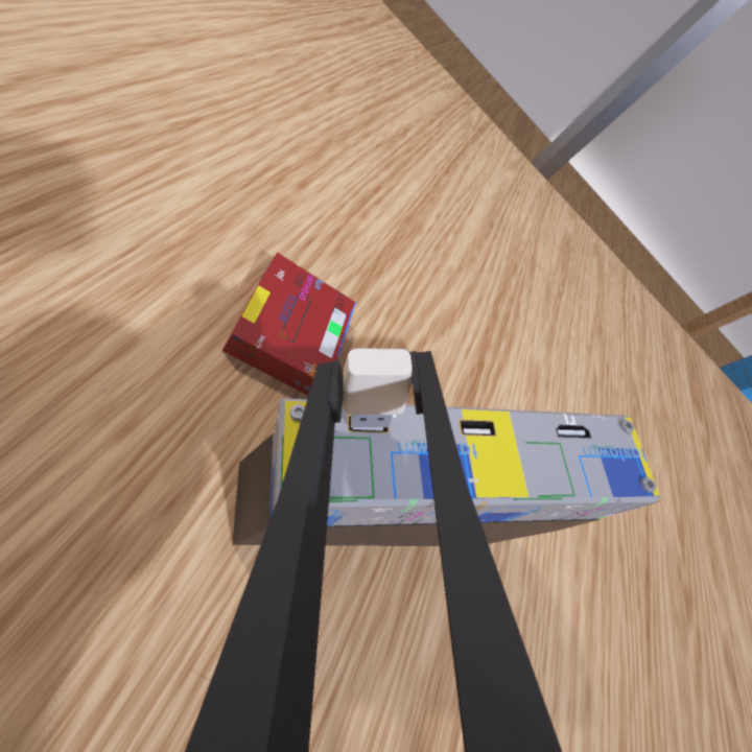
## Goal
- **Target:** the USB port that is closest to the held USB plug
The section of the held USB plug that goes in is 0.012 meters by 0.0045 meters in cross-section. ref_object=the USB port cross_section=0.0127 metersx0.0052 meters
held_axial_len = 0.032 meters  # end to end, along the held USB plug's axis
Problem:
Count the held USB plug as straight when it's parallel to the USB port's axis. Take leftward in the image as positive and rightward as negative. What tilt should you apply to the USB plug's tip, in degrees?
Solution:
10°

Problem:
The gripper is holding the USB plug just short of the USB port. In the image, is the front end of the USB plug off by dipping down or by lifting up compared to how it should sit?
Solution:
down
